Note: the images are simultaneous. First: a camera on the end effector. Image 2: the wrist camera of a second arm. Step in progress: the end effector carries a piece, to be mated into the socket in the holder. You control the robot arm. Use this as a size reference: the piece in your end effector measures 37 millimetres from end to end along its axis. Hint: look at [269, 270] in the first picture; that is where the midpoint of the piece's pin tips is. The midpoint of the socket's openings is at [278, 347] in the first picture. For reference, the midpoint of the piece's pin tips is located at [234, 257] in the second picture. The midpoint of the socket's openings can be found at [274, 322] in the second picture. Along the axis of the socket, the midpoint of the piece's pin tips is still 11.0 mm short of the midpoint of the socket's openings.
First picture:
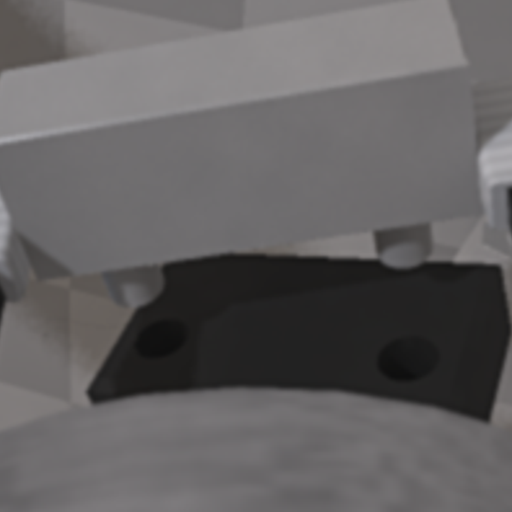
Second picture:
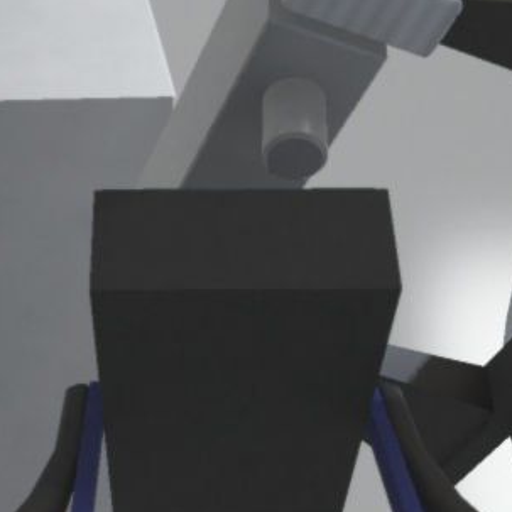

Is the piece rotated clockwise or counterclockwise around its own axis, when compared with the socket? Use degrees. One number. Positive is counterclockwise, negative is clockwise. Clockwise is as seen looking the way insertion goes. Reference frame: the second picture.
+20
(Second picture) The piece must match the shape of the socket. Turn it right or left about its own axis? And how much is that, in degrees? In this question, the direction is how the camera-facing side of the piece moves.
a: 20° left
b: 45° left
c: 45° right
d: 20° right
a
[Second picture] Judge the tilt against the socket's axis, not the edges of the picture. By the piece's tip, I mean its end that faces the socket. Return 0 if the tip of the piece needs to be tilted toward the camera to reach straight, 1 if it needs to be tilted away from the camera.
1
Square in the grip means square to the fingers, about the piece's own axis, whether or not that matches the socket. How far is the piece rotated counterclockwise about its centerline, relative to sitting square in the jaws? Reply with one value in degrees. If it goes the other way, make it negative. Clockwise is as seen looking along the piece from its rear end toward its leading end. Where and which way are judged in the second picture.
0
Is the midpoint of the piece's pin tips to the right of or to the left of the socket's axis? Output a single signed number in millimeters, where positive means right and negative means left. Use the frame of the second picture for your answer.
-5
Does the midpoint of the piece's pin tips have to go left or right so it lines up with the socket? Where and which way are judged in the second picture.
right
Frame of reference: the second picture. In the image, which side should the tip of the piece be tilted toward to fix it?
Right
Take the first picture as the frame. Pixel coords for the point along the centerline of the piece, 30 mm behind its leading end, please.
[228, 110]
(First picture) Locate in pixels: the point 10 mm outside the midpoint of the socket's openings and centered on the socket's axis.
[262, 299]
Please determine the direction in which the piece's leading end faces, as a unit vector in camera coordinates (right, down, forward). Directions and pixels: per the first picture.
[0.20, 0.77, 0.61]
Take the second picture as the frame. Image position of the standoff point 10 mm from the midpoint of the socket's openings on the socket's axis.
[271, 264]
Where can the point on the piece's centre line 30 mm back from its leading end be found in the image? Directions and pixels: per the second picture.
[238, 118]
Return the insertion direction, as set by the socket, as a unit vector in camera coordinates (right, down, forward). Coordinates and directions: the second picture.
[-0.01, 0.82, -0.57]
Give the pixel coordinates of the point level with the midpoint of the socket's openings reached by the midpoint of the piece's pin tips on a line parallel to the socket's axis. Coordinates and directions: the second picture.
[237, 320]
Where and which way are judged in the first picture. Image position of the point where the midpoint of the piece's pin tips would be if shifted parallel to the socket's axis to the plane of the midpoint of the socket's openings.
[286, 324]
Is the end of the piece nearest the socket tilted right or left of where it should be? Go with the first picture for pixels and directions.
left
